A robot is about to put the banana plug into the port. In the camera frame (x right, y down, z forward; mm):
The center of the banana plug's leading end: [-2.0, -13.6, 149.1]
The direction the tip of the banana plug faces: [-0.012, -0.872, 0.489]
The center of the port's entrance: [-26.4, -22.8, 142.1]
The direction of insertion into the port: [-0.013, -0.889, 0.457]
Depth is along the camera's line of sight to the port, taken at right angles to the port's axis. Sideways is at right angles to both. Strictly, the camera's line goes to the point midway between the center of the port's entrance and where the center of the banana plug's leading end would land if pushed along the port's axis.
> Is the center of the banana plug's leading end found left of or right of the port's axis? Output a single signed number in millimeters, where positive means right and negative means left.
+25.3

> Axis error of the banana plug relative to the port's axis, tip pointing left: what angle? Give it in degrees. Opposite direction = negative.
0

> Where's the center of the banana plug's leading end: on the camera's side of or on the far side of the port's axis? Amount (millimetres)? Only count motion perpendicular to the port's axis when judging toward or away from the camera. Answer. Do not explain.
Far side, 7.7 mm

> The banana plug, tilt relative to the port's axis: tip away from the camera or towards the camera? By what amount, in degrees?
Away, 2 deg
